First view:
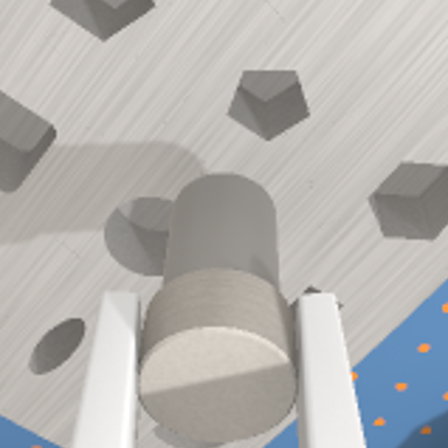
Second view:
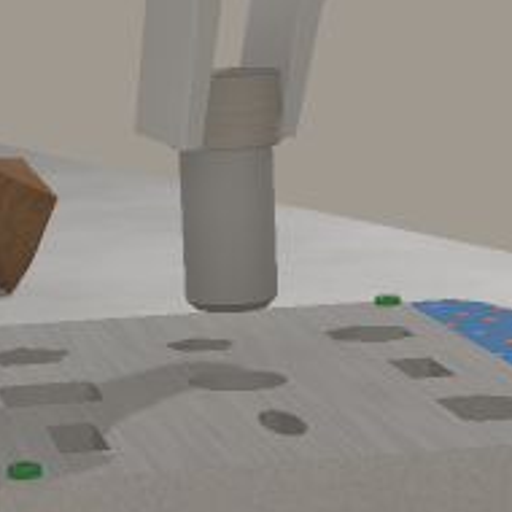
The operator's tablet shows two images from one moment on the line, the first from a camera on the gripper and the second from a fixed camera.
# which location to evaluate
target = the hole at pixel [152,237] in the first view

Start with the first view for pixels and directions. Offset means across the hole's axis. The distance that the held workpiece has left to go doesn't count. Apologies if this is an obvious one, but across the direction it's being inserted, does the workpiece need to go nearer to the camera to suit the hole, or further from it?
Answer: further
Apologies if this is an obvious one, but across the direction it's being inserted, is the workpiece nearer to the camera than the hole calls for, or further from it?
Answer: nearer
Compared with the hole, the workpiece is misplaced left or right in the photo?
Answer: Right
